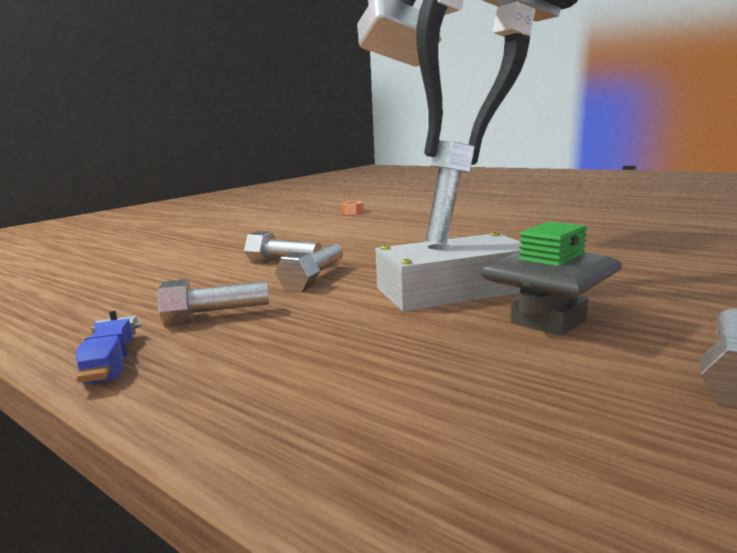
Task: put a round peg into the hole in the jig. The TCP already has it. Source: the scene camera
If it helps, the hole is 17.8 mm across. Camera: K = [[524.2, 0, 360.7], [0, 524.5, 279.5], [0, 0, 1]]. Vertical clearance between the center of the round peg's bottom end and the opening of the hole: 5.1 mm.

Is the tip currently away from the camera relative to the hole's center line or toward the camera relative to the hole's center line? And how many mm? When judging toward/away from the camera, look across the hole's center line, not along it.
Unclear from this view: somewhere between 8 mm toward and 4 mm away. A closer look or another angle would help.
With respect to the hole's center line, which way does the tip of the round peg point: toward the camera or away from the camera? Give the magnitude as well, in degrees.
8 degrees toward
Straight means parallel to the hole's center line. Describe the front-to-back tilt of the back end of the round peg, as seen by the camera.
Leaning away from the camera
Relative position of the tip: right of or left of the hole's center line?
left
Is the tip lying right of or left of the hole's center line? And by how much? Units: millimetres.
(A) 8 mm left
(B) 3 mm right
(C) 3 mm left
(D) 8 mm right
C
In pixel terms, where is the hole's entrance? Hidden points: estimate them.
(440, 246)
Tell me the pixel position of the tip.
(436, 241)
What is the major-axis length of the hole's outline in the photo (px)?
25
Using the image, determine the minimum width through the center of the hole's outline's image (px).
6
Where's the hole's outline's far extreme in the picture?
(440, 243)
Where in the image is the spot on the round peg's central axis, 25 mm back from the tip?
(443, 205)
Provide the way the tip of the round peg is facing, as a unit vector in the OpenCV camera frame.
[-0.16, 0.97, 0.20]
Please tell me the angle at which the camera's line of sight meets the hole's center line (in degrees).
76
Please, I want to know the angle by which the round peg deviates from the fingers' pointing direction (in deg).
0
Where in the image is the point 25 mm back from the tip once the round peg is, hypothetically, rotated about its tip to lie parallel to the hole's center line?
(435, 205)
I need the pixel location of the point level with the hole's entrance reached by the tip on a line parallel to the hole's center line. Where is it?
(436, 248)
